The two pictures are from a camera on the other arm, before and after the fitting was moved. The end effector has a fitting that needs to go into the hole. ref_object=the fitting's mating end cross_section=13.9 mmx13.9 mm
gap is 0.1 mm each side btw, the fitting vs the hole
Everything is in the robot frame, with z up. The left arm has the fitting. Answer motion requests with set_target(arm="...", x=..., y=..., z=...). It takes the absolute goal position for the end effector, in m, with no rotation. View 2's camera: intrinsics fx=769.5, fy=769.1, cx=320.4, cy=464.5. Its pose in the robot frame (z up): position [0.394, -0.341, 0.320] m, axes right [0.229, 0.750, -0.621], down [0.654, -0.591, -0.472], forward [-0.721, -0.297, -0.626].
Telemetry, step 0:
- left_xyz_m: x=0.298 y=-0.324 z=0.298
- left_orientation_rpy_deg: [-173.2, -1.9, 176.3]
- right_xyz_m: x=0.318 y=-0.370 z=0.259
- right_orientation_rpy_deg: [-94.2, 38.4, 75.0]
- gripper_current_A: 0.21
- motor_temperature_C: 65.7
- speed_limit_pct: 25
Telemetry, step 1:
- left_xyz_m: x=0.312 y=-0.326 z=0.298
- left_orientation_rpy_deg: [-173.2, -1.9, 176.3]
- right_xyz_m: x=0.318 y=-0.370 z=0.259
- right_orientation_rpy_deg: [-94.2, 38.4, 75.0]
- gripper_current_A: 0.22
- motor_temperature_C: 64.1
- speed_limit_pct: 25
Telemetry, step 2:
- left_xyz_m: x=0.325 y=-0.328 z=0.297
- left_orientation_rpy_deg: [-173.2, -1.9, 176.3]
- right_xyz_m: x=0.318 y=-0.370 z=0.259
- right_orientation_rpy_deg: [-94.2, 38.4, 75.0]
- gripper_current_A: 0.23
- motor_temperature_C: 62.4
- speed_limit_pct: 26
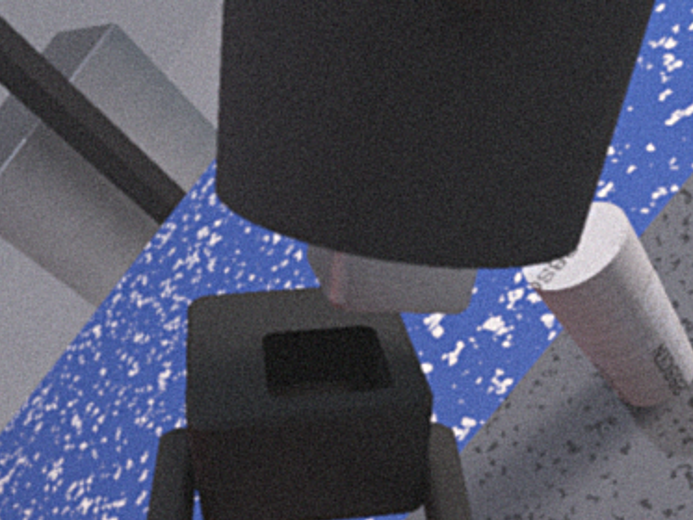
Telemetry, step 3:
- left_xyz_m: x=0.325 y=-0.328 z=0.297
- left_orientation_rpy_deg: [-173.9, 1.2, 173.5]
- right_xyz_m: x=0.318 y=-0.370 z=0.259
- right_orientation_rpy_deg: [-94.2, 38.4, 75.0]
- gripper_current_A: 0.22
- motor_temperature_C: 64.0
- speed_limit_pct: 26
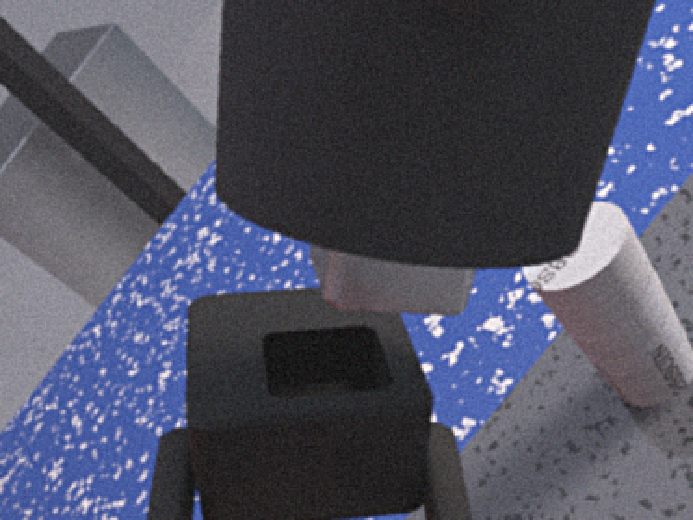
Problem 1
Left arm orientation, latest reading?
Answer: [-173.9, 1.2, 173.5]
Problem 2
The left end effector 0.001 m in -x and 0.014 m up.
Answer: set_target(arm="left", x=0.324, y=-0.328, z=0.311)
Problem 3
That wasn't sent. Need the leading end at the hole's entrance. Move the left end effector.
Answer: set_target(arm="left", x=0.317, y=-0.340, z=0.290)
